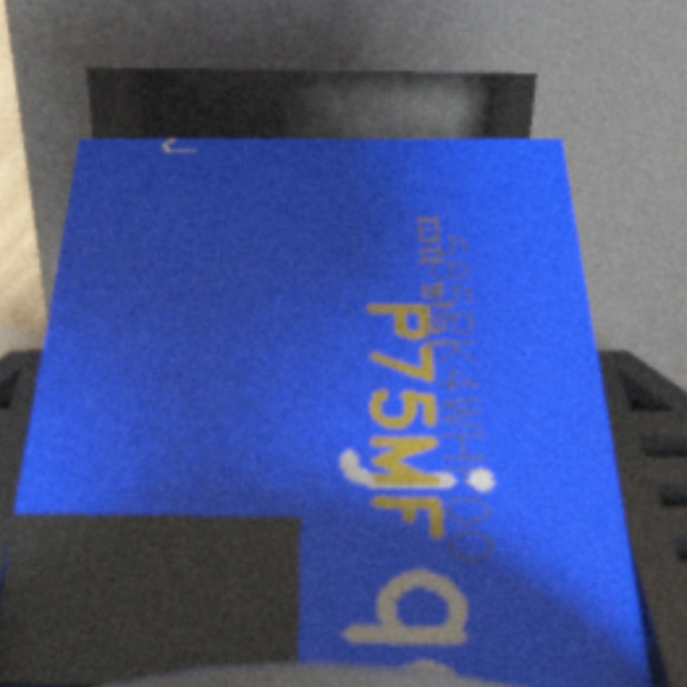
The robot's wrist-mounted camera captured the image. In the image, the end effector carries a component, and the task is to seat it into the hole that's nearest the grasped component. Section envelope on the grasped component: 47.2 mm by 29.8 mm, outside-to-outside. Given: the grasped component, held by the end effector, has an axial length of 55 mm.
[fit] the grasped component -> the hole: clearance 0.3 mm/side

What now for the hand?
Tilt the component's tail end 14° closer to the camera, pivoting on its leading end. Shift the component 1 mm left. Then guide it straight in.
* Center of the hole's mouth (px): [308, 190]
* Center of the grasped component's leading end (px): [318, 236]
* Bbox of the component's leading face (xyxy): [79, 137, 561, 322]
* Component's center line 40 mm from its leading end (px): [316, 587]
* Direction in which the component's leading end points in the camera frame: [0.03, -0.74, 0.67]
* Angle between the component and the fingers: 16°
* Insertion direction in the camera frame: [0.05, -0.56, 0.82]
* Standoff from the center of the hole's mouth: 10 mm
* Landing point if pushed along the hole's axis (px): [320, 187]
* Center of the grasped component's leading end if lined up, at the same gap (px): [306, 239]
